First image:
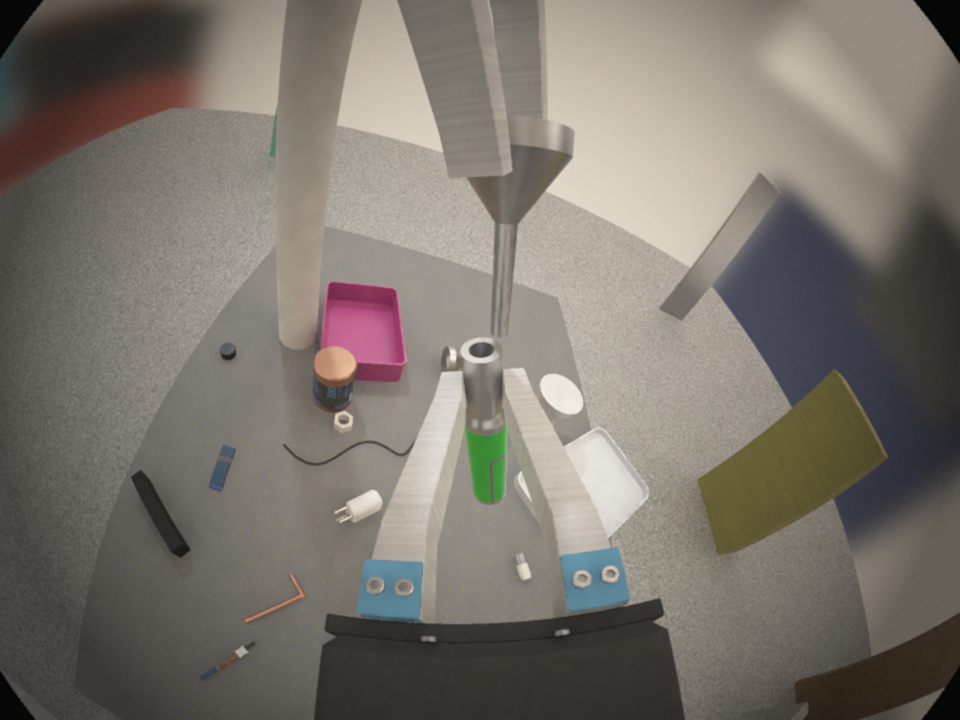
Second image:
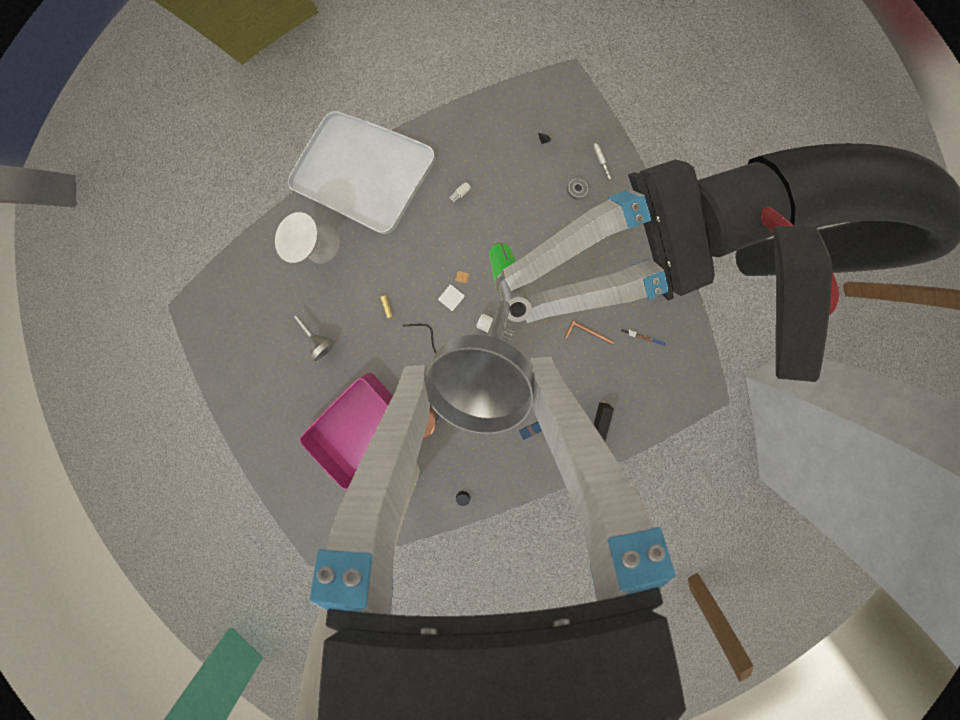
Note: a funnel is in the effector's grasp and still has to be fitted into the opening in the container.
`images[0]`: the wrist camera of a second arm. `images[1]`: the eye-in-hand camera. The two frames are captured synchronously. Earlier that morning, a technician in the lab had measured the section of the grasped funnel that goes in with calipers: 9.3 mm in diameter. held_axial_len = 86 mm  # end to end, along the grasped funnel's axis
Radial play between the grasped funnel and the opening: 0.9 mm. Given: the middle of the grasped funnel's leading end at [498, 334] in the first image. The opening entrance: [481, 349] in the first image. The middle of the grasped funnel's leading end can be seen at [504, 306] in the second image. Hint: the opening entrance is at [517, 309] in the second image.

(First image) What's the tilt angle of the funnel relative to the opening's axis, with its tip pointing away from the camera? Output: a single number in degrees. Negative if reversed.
-12

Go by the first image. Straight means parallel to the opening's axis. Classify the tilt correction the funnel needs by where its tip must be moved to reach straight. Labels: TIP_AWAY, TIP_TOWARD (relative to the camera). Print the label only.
TIP_AWAY

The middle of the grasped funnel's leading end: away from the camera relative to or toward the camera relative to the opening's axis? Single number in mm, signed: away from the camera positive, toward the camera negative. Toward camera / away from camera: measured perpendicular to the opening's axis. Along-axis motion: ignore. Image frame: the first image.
6.5

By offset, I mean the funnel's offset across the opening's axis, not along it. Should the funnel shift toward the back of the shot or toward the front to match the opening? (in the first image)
Toward the front

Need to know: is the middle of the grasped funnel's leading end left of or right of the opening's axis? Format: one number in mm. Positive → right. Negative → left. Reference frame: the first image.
7.7

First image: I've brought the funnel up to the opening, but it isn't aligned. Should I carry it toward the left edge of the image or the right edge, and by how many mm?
The left edge, 7.7 mm
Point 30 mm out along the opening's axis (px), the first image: [477, 286]
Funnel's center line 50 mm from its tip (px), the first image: [506, 217]
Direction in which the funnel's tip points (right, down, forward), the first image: [-0.04, 0.88, 0.47]
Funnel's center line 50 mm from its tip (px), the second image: [491, 349]
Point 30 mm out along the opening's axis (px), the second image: [525, 333]
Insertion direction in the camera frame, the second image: [-0.04, -0.58, 0.81]
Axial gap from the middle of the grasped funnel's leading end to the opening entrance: 3.1 mm
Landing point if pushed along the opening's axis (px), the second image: [503, 303]
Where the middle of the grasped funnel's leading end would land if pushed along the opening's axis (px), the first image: [499, 339]

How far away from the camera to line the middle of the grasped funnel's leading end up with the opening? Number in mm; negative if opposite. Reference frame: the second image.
6.6

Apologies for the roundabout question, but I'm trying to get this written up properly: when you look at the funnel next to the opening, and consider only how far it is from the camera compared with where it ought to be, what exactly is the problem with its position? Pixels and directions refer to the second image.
It's too close to the camera
